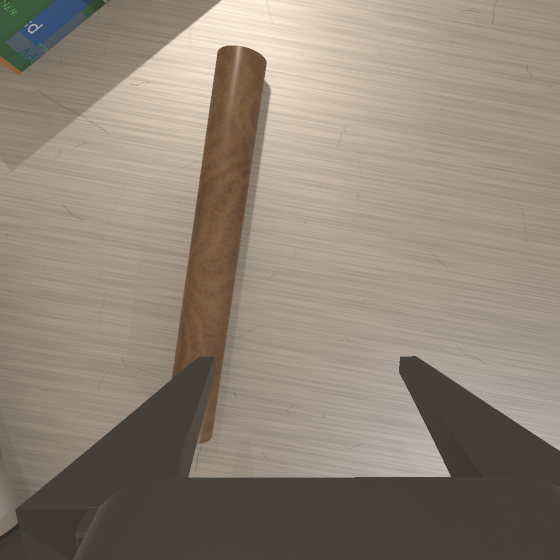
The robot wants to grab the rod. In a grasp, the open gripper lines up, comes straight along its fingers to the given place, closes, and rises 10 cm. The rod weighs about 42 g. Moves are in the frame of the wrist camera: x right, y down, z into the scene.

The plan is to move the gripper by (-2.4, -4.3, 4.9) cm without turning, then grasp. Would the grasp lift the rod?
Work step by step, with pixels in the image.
Open fingertips: (179, 249) and (316, 249)
Their height above the table: 1.2 cm
Way in: clear.
The fingers overlap it by 1.2 cm from their tips.
Width at the pads: 2.2 cm
Once gripped, the pads press on it about 10° from head-on.
Weight: about 42 g
Center of mass: (214, 250)
The pads can hold that.
Answer: Yes

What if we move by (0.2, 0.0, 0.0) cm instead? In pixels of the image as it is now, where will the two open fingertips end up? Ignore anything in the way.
(222, 363) and (406, 363)

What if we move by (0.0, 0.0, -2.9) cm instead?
(198, 385) and (431, 385)

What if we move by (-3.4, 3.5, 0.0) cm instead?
(115, 464) and (300, 464)
